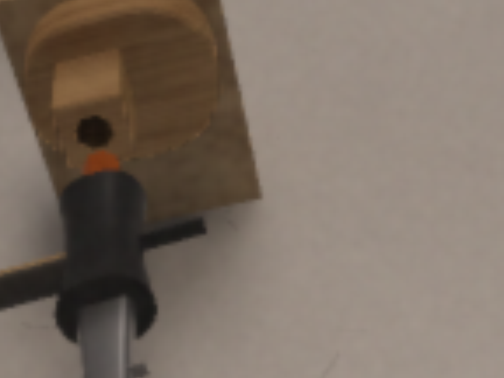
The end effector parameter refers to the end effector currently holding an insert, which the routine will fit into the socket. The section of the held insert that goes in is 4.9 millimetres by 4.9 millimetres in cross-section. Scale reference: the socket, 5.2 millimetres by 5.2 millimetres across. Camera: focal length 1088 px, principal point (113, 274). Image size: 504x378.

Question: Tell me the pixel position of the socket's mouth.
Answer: (94, 133)
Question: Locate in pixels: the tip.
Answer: (101, 166)
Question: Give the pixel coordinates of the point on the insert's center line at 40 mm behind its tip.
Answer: (106, 341)
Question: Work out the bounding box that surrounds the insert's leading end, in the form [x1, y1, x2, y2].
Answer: [83, 150, 119, 182]
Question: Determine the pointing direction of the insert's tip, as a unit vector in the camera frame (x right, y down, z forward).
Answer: [-0.02, -0.56, 0.83]
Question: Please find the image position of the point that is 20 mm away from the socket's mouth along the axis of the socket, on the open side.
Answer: (92, 209)
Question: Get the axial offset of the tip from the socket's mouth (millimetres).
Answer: 10 mm
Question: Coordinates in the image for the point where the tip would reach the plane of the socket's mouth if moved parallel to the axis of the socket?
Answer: (102, 129)
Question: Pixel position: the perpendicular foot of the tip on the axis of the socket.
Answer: (93, 170)
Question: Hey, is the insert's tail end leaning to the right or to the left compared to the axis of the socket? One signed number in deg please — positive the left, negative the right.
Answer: -1
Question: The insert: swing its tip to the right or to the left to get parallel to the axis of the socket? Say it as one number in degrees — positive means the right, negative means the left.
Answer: 1
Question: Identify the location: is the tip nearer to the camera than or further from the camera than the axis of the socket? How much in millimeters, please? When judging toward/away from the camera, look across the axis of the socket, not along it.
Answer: nearer, 1 mm
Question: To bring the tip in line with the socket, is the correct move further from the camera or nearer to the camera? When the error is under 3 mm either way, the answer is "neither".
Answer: neither
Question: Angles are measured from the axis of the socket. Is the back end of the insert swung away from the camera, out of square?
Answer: No
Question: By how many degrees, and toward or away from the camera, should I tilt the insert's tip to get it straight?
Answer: 3 degrees, toward the camera.
